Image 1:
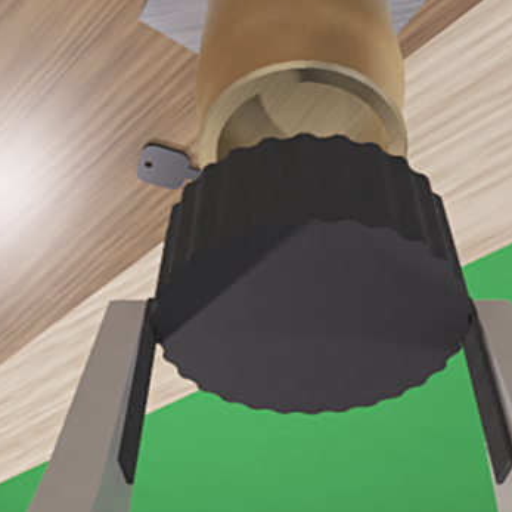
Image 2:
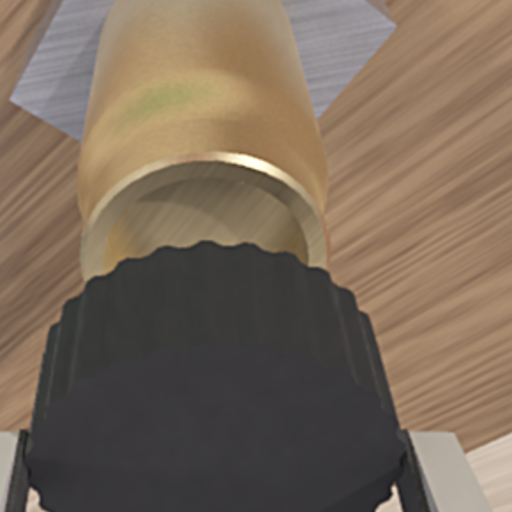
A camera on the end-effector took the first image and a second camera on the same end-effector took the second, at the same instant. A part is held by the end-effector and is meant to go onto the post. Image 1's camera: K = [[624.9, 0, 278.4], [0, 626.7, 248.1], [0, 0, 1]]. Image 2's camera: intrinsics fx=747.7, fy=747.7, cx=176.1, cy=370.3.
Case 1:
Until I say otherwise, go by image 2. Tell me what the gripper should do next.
It's lined up and straight, so slide it straight on.
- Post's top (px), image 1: [302, 159]
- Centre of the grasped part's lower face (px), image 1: [306, 248]
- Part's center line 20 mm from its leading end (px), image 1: [310, 326]
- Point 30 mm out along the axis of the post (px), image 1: [306, 248]
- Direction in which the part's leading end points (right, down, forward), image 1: [0.00, -0.72, 0.70]
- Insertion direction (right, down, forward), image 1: [0.00, -0.72, 0.70]
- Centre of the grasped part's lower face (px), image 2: [209, 376]
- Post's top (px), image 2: [205, 268]
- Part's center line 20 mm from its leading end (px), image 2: [213, 469]
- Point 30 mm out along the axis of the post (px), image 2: [210, 375]
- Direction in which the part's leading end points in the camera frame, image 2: [0.00, -0.72, 0.70]
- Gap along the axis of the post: 30.2 mm
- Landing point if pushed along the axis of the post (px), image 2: [204, 268]
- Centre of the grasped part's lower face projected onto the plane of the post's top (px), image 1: [302, 158]
